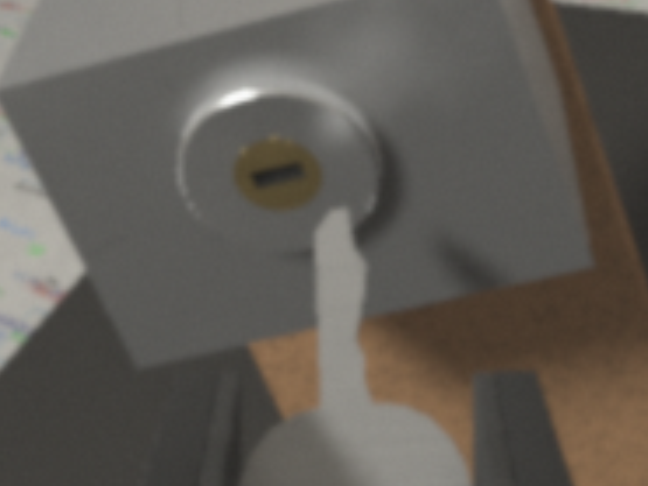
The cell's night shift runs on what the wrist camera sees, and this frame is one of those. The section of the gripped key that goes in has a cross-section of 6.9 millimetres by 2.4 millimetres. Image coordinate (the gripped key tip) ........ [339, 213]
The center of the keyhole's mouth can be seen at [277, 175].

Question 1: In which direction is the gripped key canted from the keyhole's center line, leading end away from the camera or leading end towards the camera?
Towards
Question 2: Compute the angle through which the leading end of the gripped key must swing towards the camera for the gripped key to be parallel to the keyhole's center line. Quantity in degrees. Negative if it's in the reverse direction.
-19
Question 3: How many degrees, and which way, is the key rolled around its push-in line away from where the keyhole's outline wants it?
19° clockwise.
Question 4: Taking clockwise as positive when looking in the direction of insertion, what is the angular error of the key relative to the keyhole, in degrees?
19°
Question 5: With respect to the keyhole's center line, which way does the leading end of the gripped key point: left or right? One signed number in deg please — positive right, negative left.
-8
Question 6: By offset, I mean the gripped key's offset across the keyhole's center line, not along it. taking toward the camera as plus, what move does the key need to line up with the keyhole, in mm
-1.4 mm
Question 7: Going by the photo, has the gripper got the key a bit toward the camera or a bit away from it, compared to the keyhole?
A bit toward the camera, 1.4 mm.
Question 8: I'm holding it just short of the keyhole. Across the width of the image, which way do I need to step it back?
To the left.
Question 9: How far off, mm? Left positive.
-9.2 mm
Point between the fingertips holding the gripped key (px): [357, 448]
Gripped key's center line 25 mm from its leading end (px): [350, 421]
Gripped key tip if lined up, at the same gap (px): [272, 214]
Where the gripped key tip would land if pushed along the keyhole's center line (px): [342, 174]
